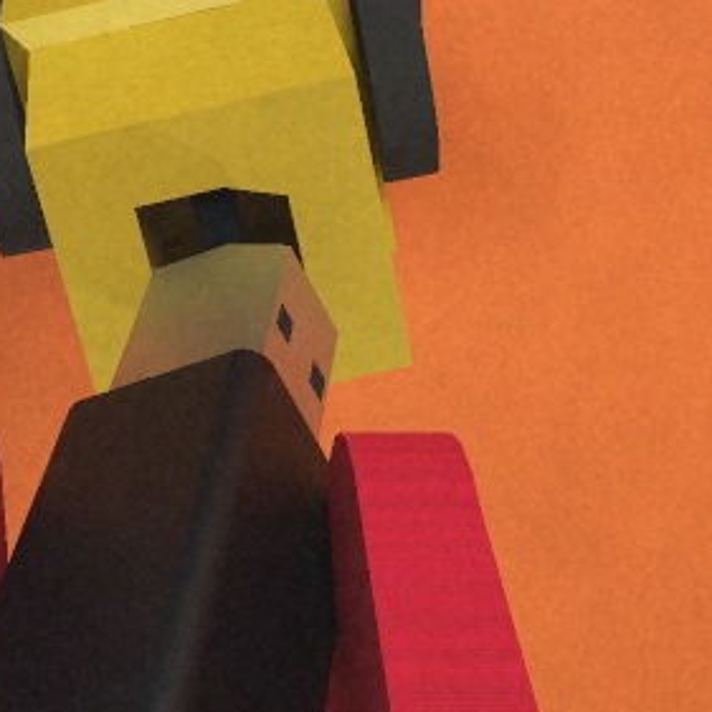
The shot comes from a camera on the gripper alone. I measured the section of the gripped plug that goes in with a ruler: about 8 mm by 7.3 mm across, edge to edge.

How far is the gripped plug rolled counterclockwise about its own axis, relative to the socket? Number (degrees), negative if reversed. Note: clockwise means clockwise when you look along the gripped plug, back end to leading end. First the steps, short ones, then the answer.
Across its leading end, its midline runs from (189, 328) to (315, 286)
Matched to the socket, that would run from (183, 313) to (320, 302)
So it's rolled about 15° counterclockwise
=> 15

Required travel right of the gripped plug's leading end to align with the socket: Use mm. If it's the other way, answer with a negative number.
-0.9

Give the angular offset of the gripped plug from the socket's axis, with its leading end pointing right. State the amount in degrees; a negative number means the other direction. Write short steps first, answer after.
Leading end at (251, 307)
20 mm back along its center line: (178, 580)
If it were straight, that would be at (299, 565)
The difference has a component of 122.1 px left
At about 24.44 px/mm, that's 122.1 / 24.44 = 5.0 mm
Its back end leans asin(5.0 / 20) = 14° that way, so its leading end points right
=> 14

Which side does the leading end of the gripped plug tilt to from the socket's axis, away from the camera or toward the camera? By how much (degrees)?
1° toward

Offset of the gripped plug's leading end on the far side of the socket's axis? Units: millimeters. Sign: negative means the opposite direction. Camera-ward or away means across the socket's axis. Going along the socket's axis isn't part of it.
1.1

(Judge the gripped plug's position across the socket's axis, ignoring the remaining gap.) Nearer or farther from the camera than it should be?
farther

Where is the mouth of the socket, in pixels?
(225, 261)

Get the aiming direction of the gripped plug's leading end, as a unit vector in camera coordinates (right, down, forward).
[0.19, -0.44, 0.88]

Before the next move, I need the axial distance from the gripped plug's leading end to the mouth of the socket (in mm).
3.3

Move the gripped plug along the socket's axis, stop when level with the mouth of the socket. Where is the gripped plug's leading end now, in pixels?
(245, 275)

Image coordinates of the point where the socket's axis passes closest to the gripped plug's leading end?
(231, 292)
